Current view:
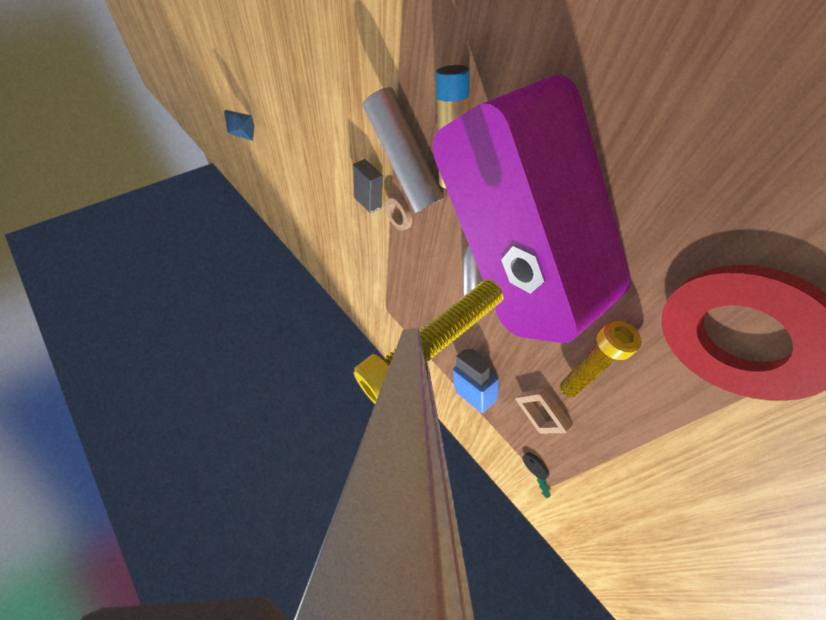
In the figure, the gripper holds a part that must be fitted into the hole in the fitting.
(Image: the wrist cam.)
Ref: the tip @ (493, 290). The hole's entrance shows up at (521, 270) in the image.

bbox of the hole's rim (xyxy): [510, 257, 533, 282]
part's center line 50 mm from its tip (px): (383, 377)
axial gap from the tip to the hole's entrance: 15.6 mm
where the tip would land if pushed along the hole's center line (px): (521, 270)
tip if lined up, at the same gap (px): (493, 290)
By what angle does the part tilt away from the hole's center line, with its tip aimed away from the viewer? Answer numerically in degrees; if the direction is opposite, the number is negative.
-3
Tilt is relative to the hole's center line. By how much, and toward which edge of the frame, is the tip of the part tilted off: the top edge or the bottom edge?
3° toward the top edge
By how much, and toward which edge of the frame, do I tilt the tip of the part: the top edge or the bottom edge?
3° toward the bottom edge
